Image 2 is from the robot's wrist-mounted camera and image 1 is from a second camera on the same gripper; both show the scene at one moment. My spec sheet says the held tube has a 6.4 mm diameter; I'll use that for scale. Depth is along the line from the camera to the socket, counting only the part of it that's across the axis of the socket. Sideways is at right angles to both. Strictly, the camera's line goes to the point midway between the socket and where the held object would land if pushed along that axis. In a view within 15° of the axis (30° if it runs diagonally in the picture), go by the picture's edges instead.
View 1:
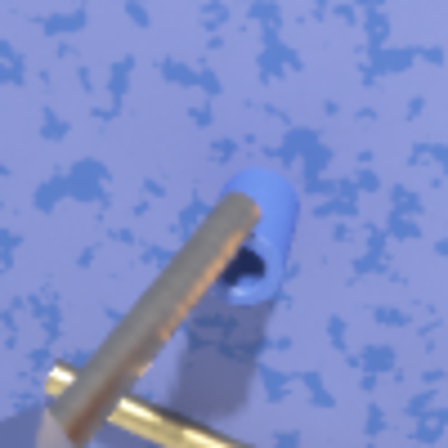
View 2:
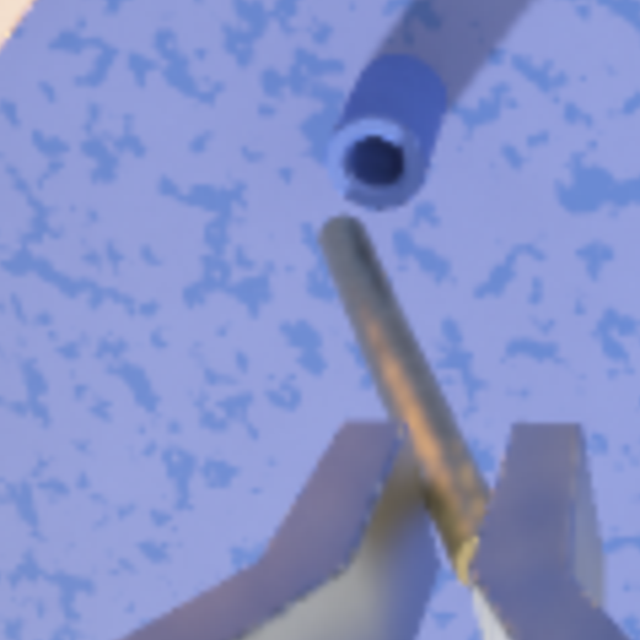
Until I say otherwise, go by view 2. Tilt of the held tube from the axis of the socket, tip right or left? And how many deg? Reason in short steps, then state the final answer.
Tip at (343, 238)
50 mm back along its center line: (437, 454)
If it were straight, that would be at (259, 477)
The difference has a component of 161.0 px right
At about 10.22 px/mm, that's 161.0 / 10.22 = 15.8 mm
Its tail end leans asin(15.8 / 50) = 18° that way, so its tip points left
Final answer: left, 18°

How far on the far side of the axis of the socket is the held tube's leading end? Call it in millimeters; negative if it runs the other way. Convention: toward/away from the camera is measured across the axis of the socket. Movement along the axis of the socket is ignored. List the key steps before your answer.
View 2: tip at (343, 238), socket at (375, 164)
View 1: tip at (241, 209), socket at (240, 270)
Let g be the gap along the axis, d the offset away from view 2's camera, and s the offset to the right in view 2
s ≈ -0.5 mm
In view 2 it looks 10.0 mm out along the axis: 0.46 g + 0.89 d = 10.0
In view 1 it looks -8.2 mm out along the axis: 0.53 g - 0.82 d + 0.22 s = -8.2
Solving: g = 1.2 mm, d = 10.6 mm
Final answer: +10.6

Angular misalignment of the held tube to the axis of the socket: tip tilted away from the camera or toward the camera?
away
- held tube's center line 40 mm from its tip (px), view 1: (93, 394)
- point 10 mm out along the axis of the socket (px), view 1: (229, 306)
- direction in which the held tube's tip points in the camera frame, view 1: [0.36, -0.47, 0.81]
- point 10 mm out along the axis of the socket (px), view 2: (361, 201)
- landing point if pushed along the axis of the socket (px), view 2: (345, 233)
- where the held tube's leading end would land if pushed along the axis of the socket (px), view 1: (242, 205)

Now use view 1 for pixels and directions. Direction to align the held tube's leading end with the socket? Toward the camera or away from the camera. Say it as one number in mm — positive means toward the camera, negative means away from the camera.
-10.4

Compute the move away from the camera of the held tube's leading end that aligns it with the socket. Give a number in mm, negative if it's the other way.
+10.4
